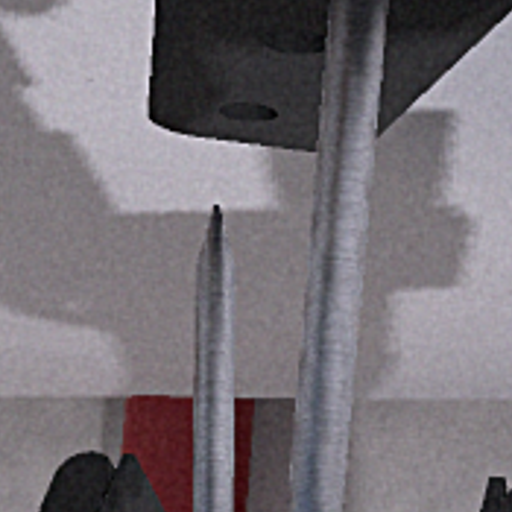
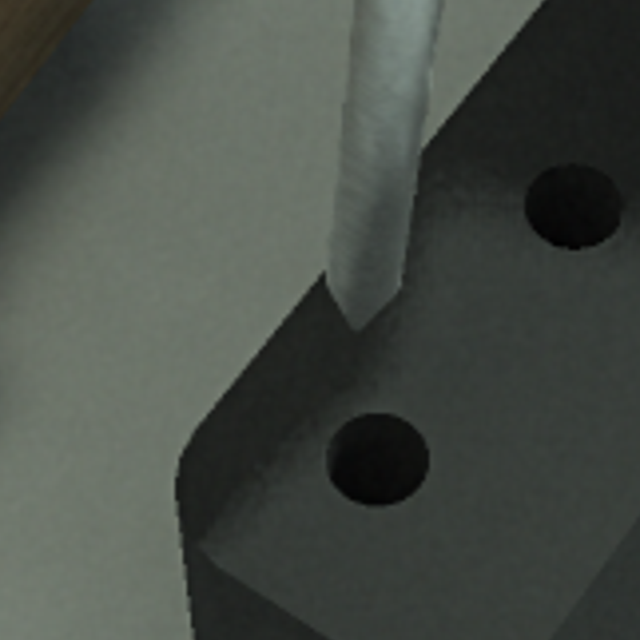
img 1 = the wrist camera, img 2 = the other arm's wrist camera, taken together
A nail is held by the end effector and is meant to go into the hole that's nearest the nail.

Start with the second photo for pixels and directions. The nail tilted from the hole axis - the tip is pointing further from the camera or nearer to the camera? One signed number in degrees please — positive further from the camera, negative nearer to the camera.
2
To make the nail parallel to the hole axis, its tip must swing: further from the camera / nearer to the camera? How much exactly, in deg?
2° nearer
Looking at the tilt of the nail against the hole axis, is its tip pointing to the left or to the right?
left
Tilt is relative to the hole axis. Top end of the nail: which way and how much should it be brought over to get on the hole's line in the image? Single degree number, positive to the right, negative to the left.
-4°
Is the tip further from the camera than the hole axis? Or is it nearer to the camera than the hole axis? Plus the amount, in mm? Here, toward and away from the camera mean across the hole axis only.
3.0 mm further
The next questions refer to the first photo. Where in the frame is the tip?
(216, 205)
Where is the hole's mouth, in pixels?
(248, 112)
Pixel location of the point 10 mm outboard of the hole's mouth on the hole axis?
(239, 224)
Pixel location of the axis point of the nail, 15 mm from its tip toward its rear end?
(214, 374)
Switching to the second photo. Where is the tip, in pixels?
(357, 326)
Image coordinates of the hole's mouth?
(377, 459)
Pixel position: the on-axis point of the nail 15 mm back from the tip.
(375, 181)
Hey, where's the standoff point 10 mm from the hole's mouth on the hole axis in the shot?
(377, 370)
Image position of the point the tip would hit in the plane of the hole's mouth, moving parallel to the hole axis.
(357, 407)
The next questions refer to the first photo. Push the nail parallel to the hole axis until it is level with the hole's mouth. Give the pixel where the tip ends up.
(224, 102)
